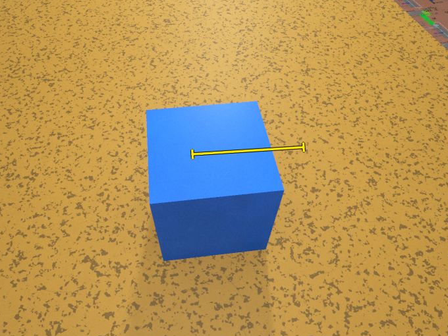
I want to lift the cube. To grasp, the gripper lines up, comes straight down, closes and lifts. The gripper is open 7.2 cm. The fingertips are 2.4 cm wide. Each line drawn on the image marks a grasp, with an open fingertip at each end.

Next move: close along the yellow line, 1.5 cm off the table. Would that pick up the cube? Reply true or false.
false
